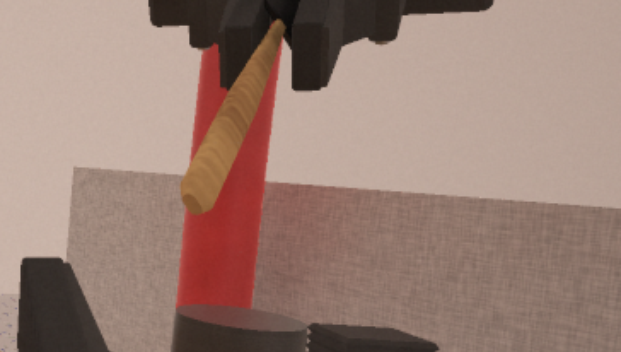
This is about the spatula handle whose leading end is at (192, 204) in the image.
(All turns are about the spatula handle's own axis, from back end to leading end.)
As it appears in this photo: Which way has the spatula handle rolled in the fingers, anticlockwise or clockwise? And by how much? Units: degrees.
anticlockwise, 28°

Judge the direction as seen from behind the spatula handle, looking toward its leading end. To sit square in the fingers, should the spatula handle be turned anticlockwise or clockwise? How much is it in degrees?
anticlockwise, 28°
